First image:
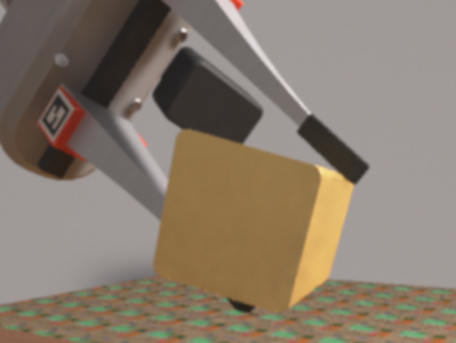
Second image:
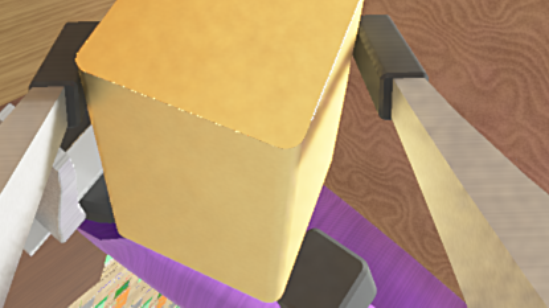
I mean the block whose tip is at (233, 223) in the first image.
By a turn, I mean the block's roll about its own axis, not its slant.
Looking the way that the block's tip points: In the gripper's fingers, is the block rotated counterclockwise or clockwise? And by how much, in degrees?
clockwise, 25°
